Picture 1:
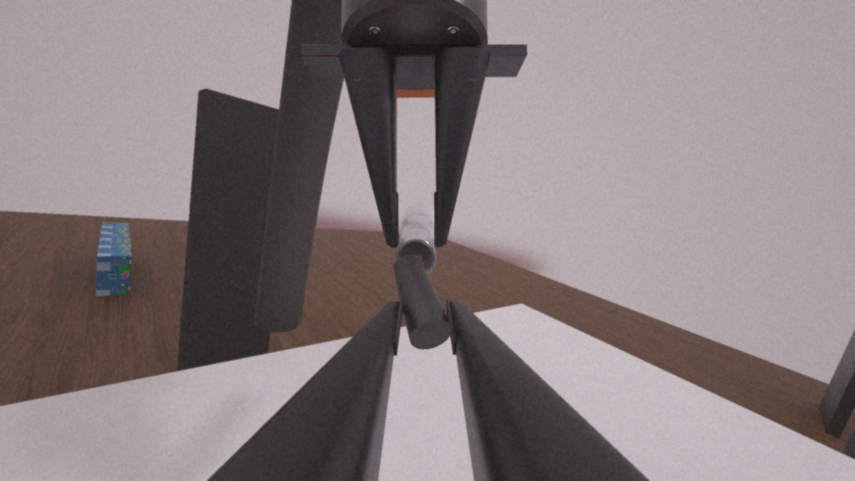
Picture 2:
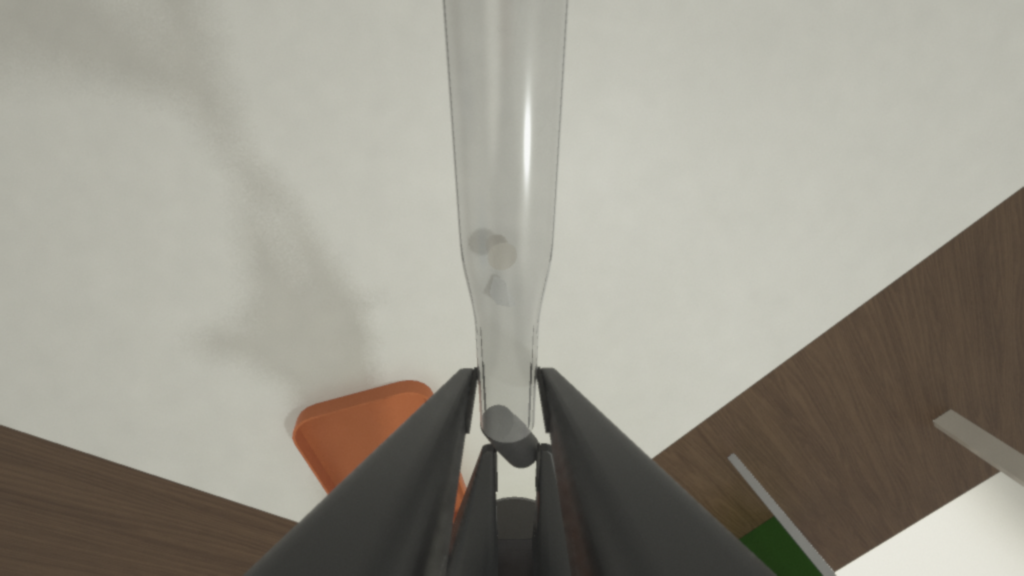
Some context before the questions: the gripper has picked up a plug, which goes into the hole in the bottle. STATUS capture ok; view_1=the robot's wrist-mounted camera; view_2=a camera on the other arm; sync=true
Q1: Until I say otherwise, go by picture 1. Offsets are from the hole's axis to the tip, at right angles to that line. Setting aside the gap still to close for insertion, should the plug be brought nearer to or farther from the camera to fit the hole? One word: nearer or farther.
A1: nearer
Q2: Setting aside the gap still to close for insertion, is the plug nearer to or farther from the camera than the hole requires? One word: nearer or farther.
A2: farther
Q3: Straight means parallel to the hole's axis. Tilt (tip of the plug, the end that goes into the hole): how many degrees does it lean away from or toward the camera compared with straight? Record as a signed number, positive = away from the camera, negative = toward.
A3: -21°
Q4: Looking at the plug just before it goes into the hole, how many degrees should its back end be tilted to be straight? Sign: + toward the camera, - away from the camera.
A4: +21°
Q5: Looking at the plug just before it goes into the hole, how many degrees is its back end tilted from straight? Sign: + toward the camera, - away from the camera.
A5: -21°
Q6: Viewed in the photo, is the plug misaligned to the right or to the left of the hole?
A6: Left
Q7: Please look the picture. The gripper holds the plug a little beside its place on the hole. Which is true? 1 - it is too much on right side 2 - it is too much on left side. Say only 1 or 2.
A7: 2
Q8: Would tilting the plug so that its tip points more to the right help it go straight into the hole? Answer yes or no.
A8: yes
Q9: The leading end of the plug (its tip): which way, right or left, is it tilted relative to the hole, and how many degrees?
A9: Left, 18°
